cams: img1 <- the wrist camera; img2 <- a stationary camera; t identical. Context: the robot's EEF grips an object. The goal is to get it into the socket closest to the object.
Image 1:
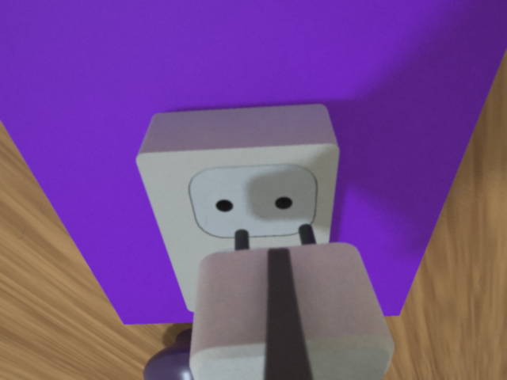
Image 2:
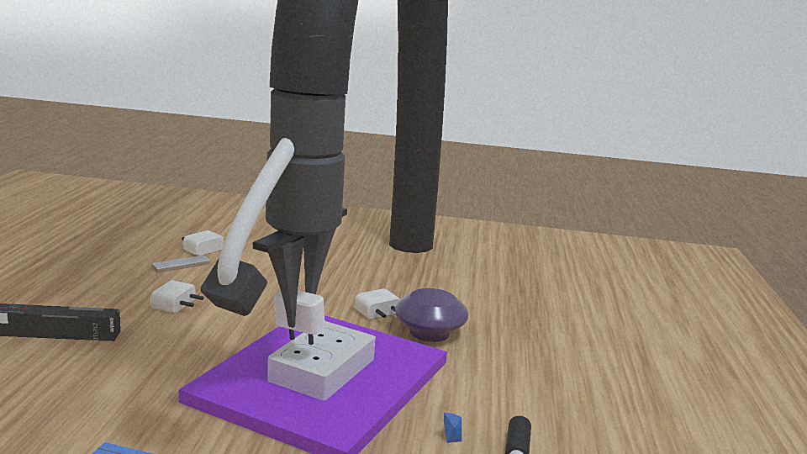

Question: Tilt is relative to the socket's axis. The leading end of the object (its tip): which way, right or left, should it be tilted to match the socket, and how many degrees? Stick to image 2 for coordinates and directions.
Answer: Left, 6°
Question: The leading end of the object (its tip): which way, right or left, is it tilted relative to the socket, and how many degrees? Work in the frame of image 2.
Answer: Right, 6°
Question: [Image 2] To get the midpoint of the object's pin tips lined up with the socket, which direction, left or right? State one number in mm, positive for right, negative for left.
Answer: 4.5
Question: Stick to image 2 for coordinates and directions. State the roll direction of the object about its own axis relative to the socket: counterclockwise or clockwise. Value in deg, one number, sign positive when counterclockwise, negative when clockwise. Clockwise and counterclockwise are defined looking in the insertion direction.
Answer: 0
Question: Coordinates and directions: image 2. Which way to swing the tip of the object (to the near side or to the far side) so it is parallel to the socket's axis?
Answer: Near side
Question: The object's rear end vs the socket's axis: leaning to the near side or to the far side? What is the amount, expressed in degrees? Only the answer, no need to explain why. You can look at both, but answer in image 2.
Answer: 3° to the near side
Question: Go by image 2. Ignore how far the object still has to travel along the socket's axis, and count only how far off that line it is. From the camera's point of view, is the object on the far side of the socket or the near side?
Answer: The far side
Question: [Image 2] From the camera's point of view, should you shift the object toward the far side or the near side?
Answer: The near side
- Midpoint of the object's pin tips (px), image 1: (273, 230)
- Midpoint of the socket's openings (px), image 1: (253, 204)
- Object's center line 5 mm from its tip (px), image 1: (274, 242)
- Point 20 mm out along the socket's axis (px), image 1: (254, 254)
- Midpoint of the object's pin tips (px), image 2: (301, 341)
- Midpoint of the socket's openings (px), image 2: (306, 355)
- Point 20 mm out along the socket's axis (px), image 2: (307, 333)
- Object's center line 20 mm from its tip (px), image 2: (300, 320)
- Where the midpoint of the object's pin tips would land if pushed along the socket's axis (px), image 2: (301, 353)
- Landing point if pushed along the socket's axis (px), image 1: (271, 205)
